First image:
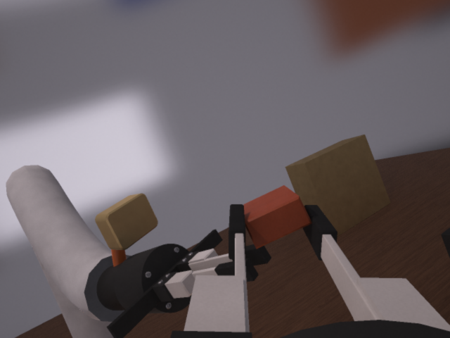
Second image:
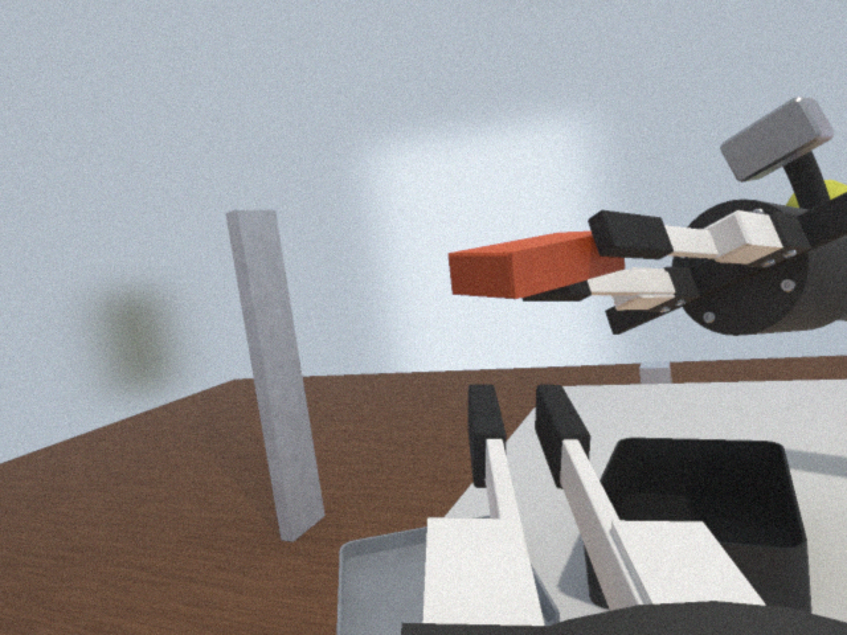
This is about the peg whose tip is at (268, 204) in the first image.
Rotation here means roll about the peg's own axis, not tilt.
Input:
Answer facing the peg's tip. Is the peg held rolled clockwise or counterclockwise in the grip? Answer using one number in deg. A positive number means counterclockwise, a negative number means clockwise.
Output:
-26.1
